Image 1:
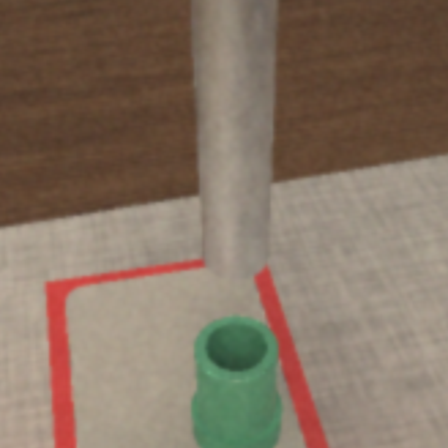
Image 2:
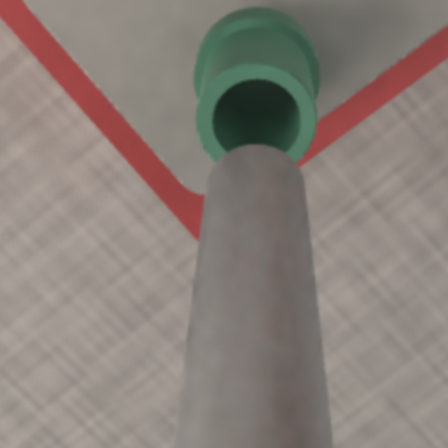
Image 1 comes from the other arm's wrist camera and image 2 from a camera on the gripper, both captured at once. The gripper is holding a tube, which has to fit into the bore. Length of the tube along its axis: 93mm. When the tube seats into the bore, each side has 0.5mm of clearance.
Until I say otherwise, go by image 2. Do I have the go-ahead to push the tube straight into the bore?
Yes. It's lined up and straight, so guide it straight in.
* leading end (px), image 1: (235, 256)
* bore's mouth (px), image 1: (236, 346)
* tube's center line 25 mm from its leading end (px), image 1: (235, 172)
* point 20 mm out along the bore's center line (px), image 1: (235, 295)
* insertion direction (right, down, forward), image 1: [0.04, 0.68, 0.73]
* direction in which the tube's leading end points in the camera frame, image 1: [0.04, 0.68, 0.73]
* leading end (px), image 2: (255, 191)
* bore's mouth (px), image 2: (256, 121)
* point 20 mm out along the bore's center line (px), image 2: (256, 159)
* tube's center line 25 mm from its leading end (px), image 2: (254, 264)
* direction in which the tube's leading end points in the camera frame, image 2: [-0.04, -0.26, 0.96]
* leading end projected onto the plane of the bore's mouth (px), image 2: (256, 121)
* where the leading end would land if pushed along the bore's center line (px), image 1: (236, 346)
